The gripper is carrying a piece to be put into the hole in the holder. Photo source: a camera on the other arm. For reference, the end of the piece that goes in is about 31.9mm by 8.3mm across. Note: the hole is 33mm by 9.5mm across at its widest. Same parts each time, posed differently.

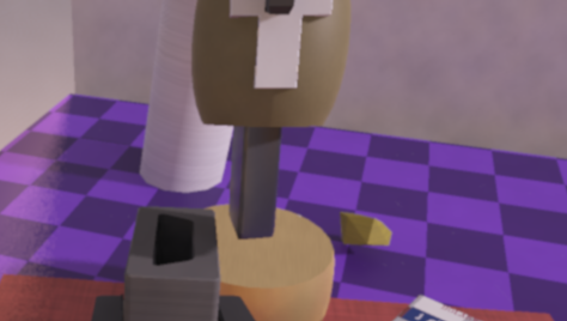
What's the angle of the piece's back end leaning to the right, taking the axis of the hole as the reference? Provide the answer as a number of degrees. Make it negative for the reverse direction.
-1.7

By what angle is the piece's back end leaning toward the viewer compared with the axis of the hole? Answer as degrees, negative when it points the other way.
-10.8
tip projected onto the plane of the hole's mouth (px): [248, 242]

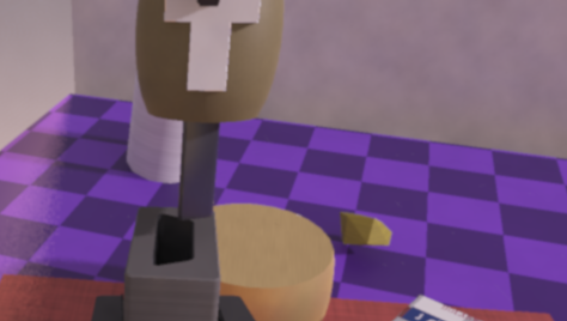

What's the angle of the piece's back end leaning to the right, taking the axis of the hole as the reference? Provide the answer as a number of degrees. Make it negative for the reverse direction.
0.2

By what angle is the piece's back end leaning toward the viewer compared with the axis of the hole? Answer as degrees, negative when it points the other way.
-2.8
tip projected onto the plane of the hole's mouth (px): [193, 222]

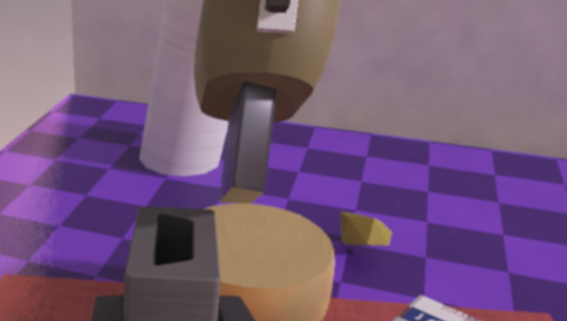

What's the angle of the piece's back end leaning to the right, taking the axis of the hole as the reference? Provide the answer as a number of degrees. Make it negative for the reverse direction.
2.2

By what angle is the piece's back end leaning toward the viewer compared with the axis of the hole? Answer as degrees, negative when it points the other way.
-26.1
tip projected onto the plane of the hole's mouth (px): [238, 224]

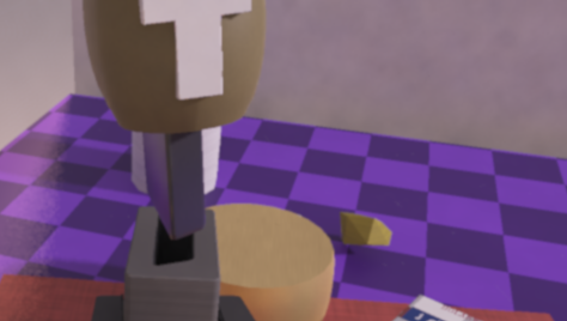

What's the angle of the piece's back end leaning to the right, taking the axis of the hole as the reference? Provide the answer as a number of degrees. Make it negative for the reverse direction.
-5.9
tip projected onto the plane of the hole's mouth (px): [174, 250]

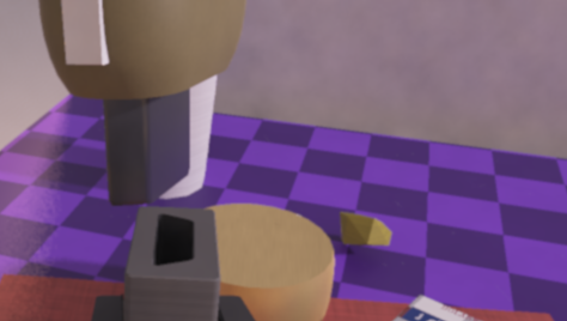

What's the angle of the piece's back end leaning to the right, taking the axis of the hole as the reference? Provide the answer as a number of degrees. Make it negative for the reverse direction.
-3.5

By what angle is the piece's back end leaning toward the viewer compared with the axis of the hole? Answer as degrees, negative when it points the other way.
-0.5
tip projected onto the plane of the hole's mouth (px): [153, 242]

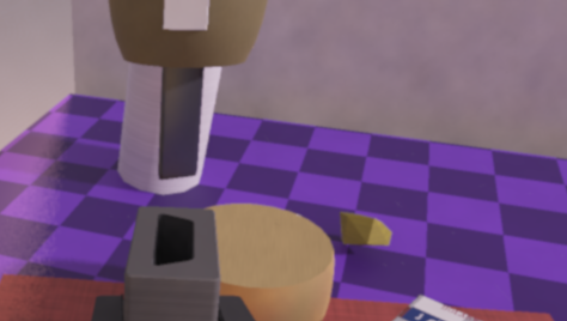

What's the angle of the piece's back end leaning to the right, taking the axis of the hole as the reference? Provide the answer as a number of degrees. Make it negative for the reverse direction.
0.0

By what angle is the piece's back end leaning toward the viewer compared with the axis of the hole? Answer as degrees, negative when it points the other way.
0.0
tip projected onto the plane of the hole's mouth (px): [174, 238]

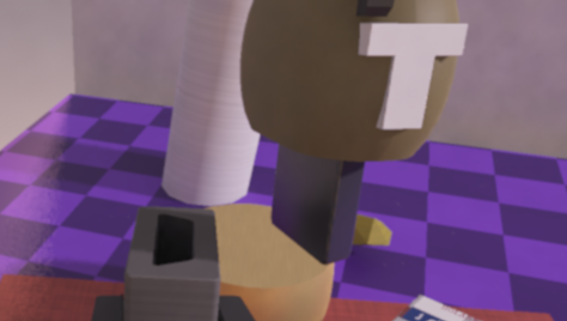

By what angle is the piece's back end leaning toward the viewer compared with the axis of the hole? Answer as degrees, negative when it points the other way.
-3.9
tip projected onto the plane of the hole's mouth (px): [309, 246]

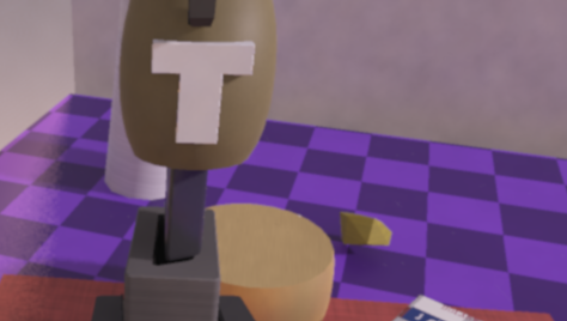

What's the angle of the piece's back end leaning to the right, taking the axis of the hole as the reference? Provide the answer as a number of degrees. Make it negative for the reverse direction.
0.5

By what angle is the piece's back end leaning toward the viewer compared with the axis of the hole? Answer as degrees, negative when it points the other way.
2.0
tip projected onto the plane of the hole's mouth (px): [181, 235]
